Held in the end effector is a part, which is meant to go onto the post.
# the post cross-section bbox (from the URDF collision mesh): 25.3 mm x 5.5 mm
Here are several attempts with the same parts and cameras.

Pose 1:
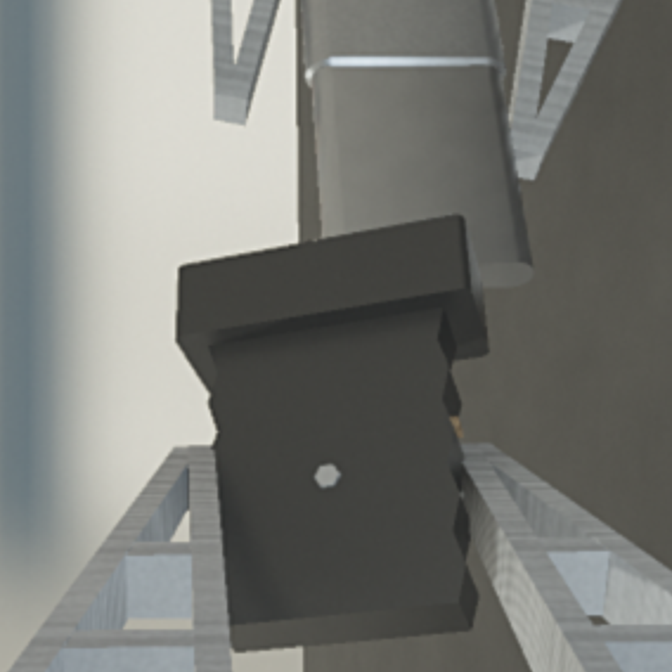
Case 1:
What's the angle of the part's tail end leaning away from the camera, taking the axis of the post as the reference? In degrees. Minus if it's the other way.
-2
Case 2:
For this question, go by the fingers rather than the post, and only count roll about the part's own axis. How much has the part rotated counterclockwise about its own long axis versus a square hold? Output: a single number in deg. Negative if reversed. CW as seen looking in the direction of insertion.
19
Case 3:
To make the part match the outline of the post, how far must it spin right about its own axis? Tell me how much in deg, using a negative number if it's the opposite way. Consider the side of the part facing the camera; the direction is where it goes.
19

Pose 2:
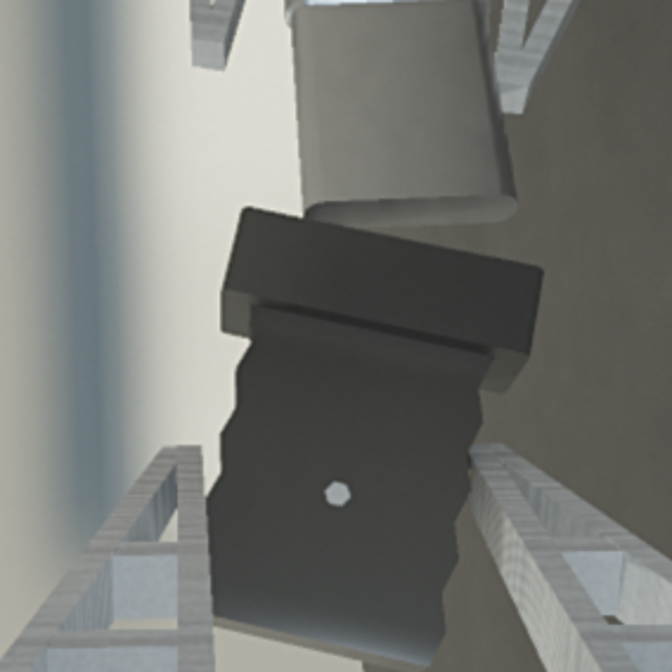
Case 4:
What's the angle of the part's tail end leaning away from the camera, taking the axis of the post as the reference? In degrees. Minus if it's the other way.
9
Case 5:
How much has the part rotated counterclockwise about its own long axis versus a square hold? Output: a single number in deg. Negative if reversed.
1
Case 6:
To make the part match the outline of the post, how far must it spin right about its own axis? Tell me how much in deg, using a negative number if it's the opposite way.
-3

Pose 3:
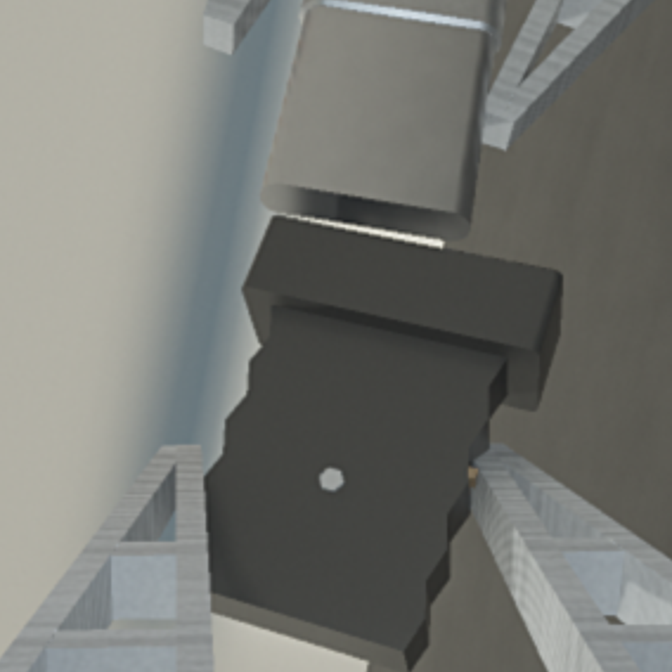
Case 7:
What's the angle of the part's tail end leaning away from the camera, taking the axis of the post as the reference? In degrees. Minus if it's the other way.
8
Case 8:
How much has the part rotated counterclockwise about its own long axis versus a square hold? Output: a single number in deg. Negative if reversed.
13
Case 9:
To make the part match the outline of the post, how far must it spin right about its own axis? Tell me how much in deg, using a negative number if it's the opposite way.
10

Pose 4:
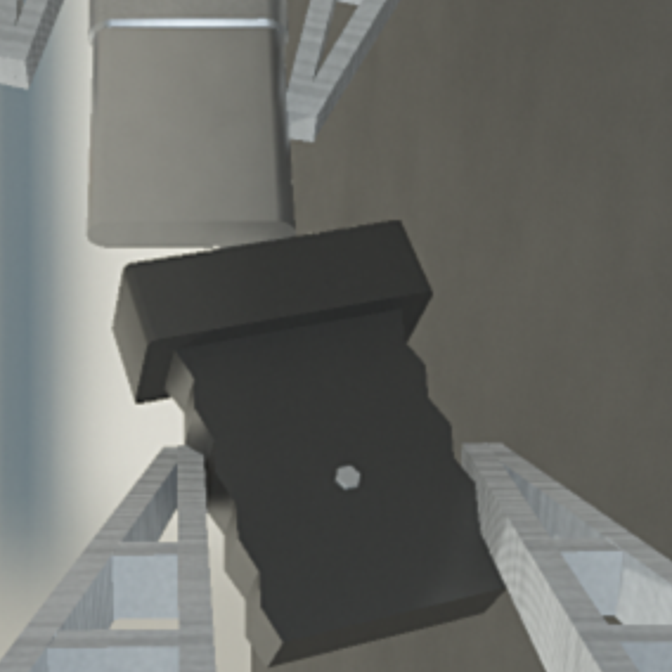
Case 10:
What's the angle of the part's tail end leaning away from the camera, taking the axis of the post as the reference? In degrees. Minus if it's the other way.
2
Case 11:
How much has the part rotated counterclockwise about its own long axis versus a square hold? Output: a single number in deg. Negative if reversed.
-8
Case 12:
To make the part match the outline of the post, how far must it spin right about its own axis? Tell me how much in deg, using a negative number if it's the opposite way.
-8

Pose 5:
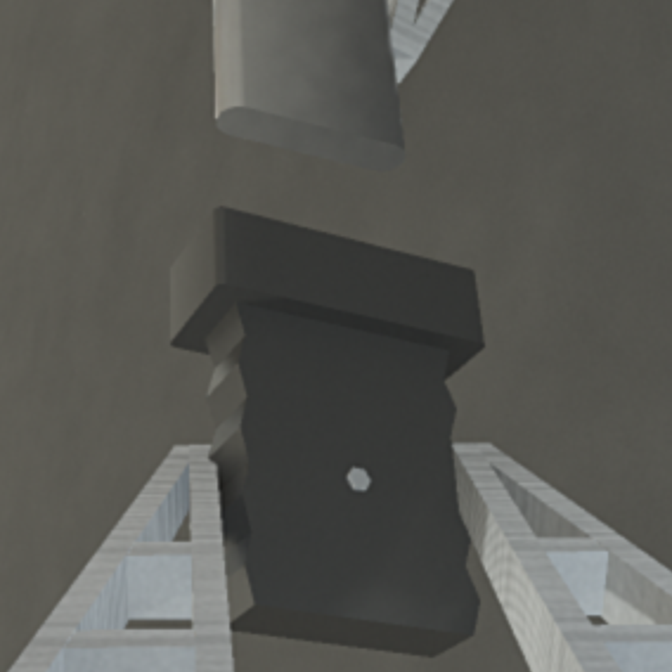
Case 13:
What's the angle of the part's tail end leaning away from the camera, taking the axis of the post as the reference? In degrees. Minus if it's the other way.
0
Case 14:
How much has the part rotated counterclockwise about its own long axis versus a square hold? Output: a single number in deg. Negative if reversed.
-23
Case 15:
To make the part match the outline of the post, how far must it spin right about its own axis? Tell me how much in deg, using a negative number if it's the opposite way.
-2
